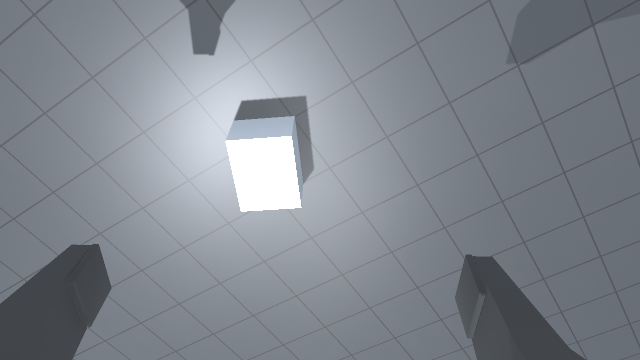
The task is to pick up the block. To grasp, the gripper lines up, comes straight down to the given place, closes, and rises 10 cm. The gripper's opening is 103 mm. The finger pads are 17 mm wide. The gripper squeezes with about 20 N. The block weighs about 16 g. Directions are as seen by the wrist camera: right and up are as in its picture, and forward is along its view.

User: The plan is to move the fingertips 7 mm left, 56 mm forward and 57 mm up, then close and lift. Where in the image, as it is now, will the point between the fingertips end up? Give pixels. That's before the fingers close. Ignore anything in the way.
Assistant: [277, 106]

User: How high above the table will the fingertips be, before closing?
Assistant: 8 mm

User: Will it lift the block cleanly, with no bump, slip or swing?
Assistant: No.

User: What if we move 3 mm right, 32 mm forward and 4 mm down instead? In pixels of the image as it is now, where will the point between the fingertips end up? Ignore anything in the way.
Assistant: [298, 264]

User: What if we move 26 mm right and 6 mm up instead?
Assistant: [373, 249]

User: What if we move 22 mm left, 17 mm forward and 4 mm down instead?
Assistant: [220, 273]

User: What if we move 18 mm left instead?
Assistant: [220, 271]

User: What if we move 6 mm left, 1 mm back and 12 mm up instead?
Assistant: [263, 229]

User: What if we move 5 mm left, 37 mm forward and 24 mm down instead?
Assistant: [277, 317]

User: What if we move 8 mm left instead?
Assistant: [255, 271]
